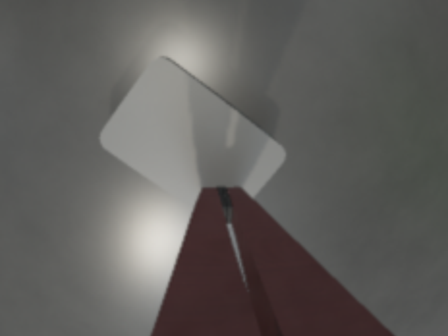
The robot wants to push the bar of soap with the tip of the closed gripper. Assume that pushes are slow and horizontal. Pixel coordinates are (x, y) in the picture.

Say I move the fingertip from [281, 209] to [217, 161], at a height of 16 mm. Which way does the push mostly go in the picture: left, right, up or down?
left

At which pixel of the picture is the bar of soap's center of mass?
[193, 141]

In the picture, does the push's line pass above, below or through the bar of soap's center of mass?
Through it

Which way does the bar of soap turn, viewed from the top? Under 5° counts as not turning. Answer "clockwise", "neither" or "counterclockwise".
neither
